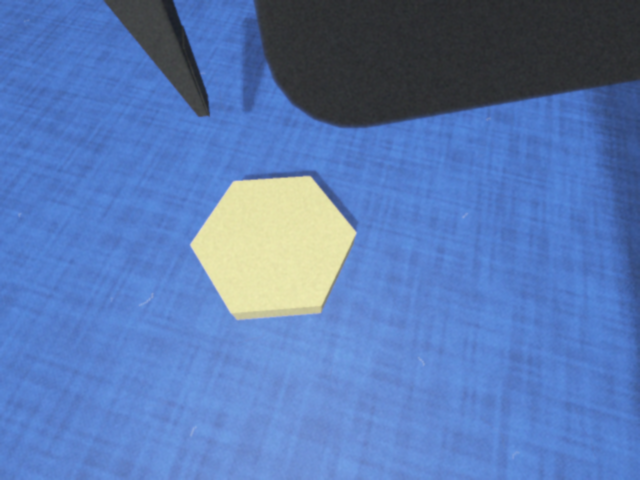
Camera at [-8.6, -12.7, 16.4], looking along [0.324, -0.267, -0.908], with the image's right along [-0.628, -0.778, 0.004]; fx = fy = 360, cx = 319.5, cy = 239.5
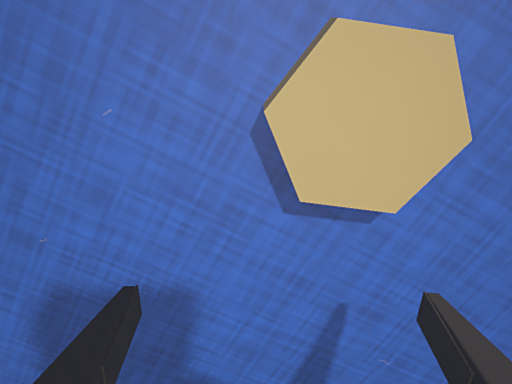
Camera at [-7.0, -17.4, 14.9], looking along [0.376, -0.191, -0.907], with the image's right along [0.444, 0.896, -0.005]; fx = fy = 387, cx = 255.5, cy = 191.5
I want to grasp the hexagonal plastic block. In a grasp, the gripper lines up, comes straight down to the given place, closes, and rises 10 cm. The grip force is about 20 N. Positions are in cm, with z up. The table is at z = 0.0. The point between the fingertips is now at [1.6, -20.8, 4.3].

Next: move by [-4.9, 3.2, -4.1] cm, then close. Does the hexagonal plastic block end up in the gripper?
No

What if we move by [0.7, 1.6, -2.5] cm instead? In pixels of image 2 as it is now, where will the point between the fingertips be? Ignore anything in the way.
[321, 260]

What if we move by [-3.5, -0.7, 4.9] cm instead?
[187, 357]

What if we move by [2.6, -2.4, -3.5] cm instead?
[253, 307]

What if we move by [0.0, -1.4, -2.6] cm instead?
[245, 271]

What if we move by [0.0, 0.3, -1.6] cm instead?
[285, 271]
